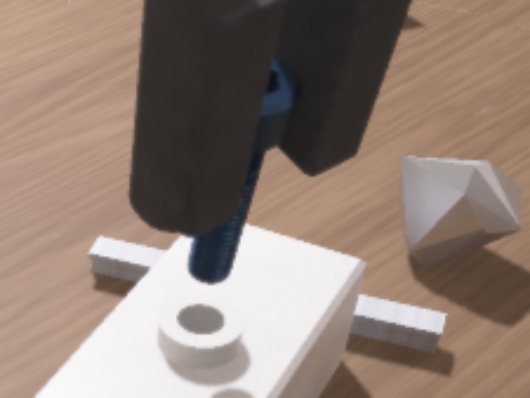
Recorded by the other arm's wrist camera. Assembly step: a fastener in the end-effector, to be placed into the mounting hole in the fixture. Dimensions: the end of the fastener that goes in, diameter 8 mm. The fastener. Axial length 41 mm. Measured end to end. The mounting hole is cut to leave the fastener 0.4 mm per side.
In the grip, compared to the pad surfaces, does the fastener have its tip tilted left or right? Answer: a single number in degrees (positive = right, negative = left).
-3
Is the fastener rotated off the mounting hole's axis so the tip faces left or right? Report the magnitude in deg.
5° left
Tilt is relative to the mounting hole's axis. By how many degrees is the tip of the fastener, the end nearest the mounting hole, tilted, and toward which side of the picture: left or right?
5° to the left
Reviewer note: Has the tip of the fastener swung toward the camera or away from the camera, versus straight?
The tip has swung 13° away from the camera.
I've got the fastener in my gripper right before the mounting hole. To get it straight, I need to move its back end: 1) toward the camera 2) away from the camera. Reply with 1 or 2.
2
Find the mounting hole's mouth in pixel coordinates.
(201, 319)
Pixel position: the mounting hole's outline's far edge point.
(202, 304)
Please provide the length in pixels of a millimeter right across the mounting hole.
5.5
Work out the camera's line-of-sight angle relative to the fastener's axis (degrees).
40
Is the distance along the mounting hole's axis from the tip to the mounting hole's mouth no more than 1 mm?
no
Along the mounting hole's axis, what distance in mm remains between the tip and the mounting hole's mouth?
11.9 mm
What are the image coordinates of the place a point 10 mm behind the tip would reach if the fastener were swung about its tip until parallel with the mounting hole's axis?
(214, 220)
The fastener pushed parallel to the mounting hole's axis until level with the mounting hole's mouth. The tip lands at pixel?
(202, 319)
